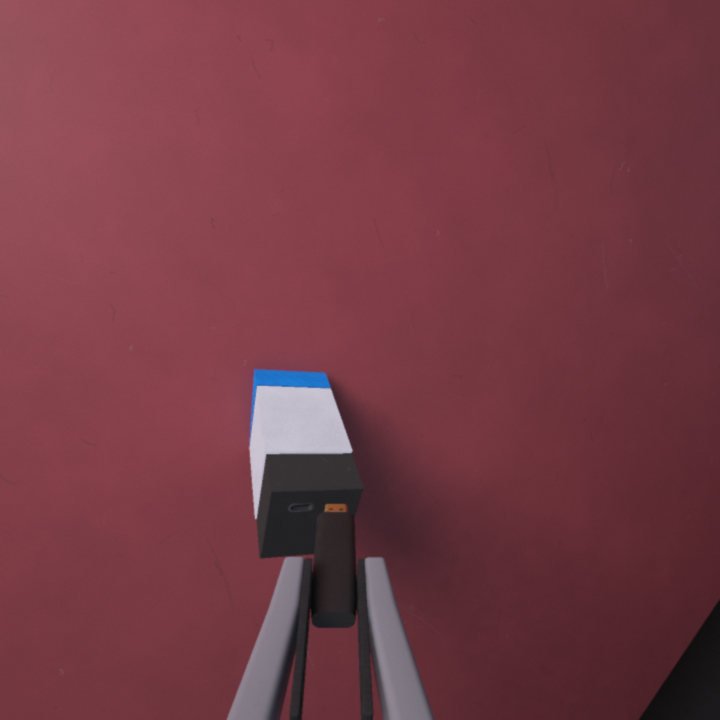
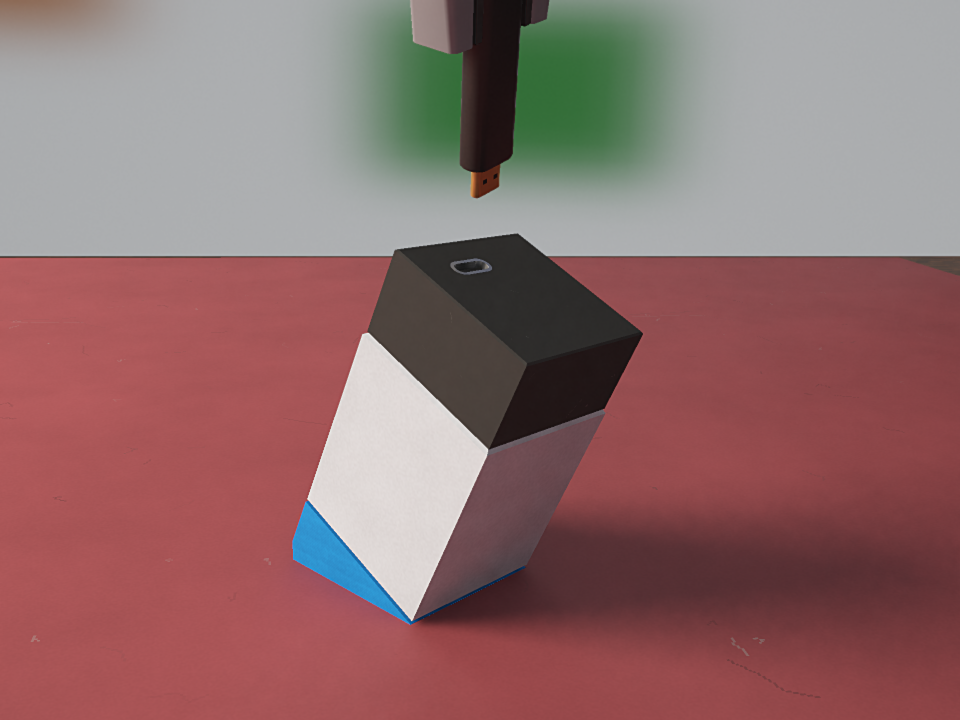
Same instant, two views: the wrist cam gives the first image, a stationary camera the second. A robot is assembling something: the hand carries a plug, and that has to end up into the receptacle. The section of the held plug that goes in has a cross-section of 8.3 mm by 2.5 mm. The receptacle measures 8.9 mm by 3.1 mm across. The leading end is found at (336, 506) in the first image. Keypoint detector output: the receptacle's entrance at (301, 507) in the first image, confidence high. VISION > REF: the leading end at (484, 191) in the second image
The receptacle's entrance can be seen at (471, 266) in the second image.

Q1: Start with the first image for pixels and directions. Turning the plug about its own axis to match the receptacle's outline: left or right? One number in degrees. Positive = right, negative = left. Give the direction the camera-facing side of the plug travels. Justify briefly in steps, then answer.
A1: Across its leading end, its midline runs from (325, 506) to (347, 506)
Matched to the receptacle, that would run from (325, 504) to (346, 507)
So it's rolled about 9° left
So: 9
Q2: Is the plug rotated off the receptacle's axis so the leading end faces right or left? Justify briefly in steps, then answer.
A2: Leading end at (336, 506)
30 mm back along its center line: (334, 567)
If it were straight, that would be at (355, 579)
The difference has a component of 18.1 px left
At about 3.22 px/mm, that's 18.1 / 3.22 = 5.6 mm
Its rear end leans asin(5.6 / 30) = 11° that way, so its leading end points right
So: Right
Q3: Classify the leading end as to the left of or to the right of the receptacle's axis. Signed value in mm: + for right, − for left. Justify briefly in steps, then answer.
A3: Leading end at (336, 506), receptacle at (301, 507)
Gap along the axis ≈ 10.4 mm
Pushed straight in, it lands at (330, 485)
Its miss has a component of 33.3 px right
Scale that way ≈ 2.58 px/mm
Offset = 33.3 / 2.58 = 12.9 mm
So: 12.9
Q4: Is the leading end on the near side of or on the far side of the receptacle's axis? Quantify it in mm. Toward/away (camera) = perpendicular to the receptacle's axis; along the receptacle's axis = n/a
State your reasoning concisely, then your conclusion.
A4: The first image: leading end at (336, 506), receptacle at (301, 507)
The second image: leading end at (484, 191), receptacle at (471, 266)
Let g be the gap along the axis, d the offset away from the first image's camera, and s the offset to the right in the first image
s ≈ 12.9 mm
In the first image it looks 2.5 mm out along the axis: 0.76 g + 0.65 d - 0.03 s = 2.5
In the second image it looks -3.1 mm across the axis (right is positive): 0.95 d + 0.32 s = -3.1
Solving: g = 10.3 mm, d = -7.6 mm
So: 7.6 mm to the near side
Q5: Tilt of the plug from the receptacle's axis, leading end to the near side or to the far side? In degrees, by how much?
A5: 14° to the far side
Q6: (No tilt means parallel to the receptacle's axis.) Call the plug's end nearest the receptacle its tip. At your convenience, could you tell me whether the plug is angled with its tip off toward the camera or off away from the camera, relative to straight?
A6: Away
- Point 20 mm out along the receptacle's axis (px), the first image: (309, 550)
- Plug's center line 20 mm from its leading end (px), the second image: (489, 101)
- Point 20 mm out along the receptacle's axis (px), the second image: (504, 180)
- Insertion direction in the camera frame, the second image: [-0.33, 0.79, 0.52]
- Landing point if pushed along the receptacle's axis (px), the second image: (469, 233)
